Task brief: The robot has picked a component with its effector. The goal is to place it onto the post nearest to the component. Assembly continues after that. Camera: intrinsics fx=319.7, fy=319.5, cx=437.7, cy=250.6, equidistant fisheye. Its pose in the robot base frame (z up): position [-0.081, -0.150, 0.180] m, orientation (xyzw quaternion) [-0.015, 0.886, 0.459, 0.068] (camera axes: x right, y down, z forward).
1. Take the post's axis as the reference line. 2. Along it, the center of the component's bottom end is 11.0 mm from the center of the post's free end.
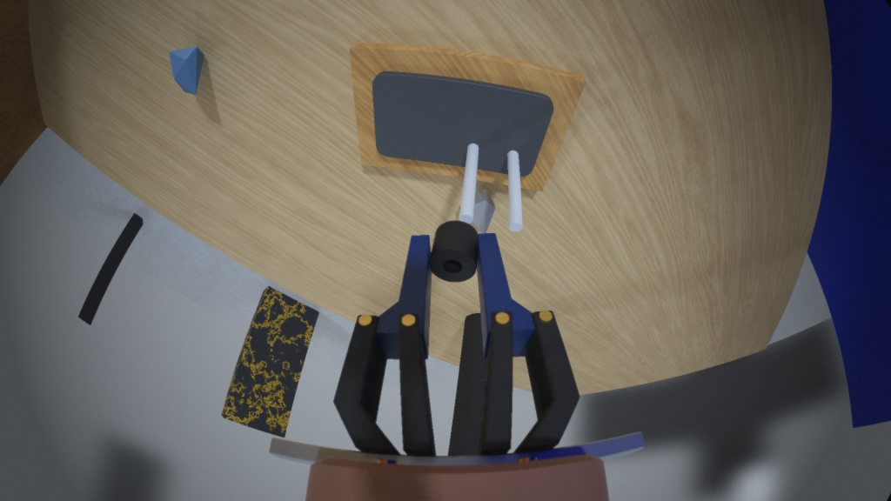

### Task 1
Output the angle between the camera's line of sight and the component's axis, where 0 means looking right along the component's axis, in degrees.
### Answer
42 degrees
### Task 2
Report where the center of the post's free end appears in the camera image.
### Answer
[465, 219]
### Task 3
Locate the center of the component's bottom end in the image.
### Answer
[456, 237]
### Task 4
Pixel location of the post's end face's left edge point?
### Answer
[458, 218]
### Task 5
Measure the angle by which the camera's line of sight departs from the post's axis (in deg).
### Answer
49 degrees
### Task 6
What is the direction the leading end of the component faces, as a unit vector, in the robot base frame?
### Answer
[0.01, 0.17, -0.99]
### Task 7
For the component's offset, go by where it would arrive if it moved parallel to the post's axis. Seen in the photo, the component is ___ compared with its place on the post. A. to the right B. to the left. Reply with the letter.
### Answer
B
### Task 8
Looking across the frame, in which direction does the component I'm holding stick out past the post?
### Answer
To the left.
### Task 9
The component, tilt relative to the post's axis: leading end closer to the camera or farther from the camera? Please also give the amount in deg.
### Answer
farther, 10 degrees
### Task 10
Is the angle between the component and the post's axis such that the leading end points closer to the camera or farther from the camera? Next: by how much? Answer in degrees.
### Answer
farther, 10 degrees
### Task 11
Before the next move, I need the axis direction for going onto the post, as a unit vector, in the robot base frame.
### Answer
[0.00, 0.00, -1.00]
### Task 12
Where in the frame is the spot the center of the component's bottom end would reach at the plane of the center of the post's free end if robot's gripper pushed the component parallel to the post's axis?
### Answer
[459, 219]
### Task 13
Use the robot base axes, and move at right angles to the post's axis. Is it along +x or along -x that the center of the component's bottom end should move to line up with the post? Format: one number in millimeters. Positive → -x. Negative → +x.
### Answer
3
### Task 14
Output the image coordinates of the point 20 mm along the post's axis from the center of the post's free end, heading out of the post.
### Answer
[462, 251]
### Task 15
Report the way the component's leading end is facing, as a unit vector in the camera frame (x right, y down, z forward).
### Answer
[0.13, -0.70, 0.70]
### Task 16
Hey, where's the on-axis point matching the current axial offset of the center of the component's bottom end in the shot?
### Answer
[464, 236]
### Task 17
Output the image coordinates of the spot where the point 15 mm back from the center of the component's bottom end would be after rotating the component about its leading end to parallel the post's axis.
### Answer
[453, 262]
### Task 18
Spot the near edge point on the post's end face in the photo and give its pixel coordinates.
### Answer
[466, 214]
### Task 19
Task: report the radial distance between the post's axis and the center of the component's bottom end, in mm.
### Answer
4 mm
